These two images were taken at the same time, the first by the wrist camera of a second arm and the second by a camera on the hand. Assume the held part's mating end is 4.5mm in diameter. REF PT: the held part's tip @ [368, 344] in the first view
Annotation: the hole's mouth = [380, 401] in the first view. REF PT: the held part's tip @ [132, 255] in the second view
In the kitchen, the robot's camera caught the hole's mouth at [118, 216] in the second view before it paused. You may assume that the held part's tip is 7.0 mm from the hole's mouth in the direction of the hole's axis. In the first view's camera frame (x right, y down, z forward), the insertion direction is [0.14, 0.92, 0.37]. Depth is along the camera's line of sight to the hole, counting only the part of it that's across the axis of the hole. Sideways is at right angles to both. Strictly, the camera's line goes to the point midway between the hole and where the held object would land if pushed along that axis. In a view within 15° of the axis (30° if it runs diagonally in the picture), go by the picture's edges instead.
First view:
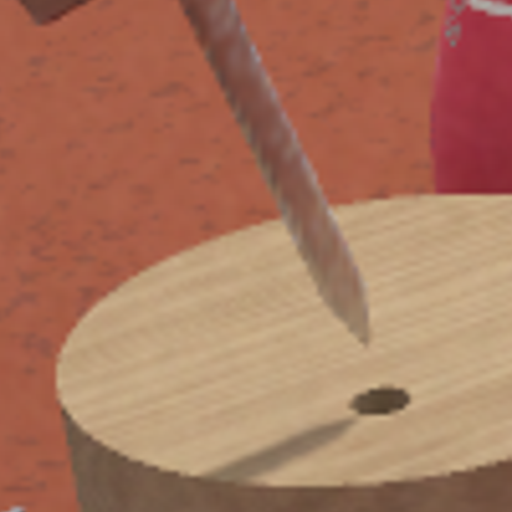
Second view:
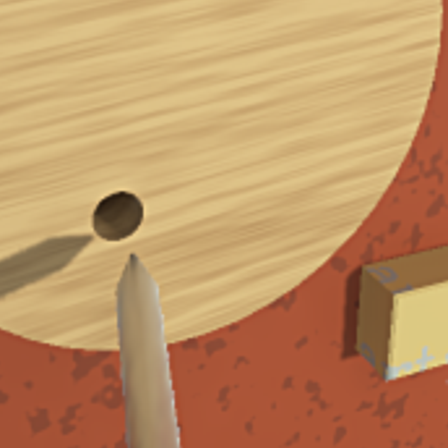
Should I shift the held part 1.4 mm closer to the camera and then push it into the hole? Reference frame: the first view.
Not yet. That move goes the wrong way. Swing the held part's rear end 15° right and 10° farther from the camera, pivoting on its tip. Move the held part 1.4 mm farther from the camera. Then push it straight in.
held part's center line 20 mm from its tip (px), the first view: [292, 184]
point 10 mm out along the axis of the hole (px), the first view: [367, 310]
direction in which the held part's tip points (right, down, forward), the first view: [0.38, 0.78, 0.50]
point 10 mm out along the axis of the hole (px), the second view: [149, 257]
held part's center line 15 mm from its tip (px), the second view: [142, 341]
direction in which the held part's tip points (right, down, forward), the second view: [-0.14, -0.46, 0.88]
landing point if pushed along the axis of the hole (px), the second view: [111, 227]
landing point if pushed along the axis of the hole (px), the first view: [377, 408]
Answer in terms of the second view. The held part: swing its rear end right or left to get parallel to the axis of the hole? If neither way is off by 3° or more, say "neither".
right
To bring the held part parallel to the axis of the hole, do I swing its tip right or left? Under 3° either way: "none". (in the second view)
left
